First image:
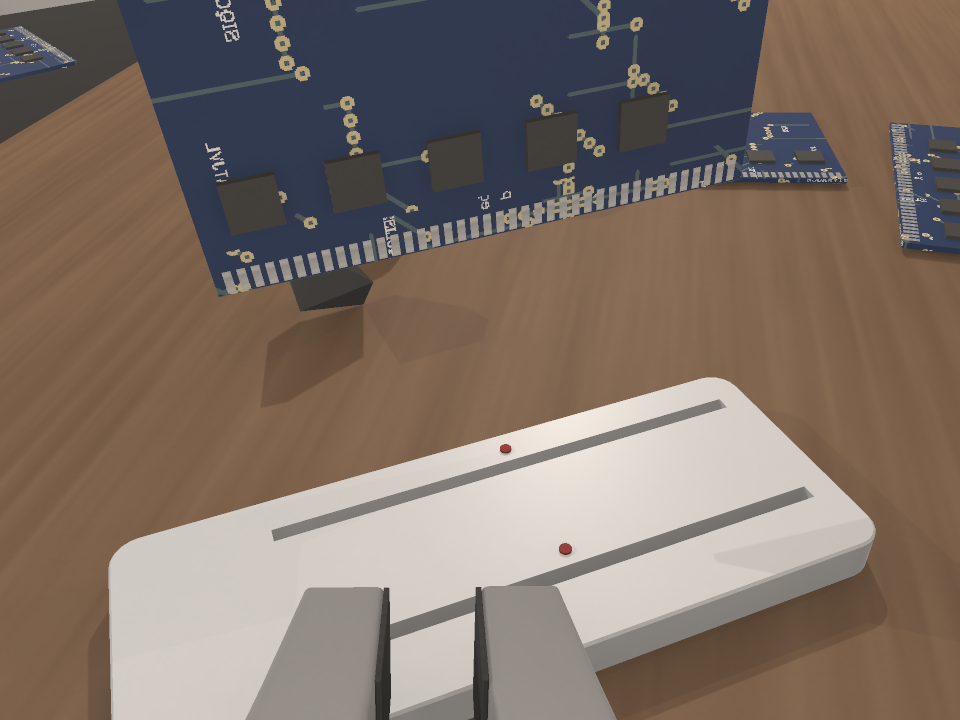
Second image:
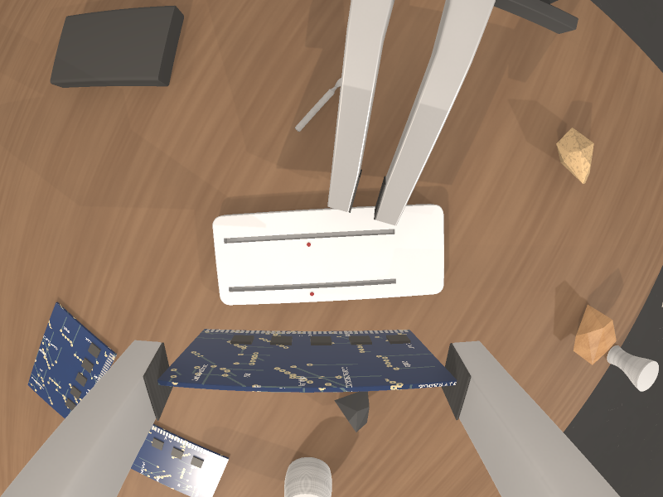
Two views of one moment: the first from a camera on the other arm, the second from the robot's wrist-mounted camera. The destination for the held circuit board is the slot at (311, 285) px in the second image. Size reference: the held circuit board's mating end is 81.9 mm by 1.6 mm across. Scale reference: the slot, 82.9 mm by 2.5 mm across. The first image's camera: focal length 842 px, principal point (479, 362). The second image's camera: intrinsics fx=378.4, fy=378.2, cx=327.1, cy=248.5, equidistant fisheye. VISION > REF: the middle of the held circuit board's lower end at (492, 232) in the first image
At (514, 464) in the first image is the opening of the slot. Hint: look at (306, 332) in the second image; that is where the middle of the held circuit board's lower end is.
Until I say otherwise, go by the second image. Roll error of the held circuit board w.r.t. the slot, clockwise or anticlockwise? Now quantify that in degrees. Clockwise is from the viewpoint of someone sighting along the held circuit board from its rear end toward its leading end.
4° clockwise
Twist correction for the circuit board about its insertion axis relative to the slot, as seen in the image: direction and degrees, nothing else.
counterclockwise 4°
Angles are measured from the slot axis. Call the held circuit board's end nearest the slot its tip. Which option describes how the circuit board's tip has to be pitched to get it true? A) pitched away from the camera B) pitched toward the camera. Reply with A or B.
B
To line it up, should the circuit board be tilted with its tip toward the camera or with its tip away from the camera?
Tilt it 5° with its tip toward the camera.
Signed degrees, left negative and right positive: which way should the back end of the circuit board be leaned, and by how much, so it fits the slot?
-2°
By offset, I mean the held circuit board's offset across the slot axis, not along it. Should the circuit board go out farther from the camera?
No
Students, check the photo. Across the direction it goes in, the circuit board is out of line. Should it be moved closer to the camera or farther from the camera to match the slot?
Closer
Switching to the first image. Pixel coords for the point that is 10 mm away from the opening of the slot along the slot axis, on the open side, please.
(513, 420)
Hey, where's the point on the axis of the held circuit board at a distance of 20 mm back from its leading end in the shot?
(484, 107)
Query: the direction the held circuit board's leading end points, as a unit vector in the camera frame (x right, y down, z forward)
[0.07, 0.74, 0.67]
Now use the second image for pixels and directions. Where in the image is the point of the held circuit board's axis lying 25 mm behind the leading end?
(307, 355)
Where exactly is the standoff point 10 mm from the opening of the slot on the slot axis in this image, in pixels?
(310, 291)
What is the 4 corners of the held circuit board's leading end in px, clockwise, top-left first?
(208, 328), (404, 329), (404, 333), (209, 332)
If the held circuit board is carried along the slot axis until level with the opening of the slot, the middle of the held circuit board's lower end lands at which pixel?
(310, 302)
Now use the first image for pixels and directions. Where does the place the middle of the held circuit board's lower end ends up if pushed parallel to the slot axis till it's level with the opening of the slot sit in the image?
(500, 432)
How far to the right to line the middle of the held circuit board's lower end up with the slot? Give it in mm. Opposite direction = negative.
2.3
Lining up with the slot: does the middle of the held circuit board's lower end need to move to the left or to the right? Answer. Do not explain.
Right
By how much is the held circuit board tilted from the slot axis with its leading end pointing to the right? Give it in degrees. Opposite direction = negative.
1
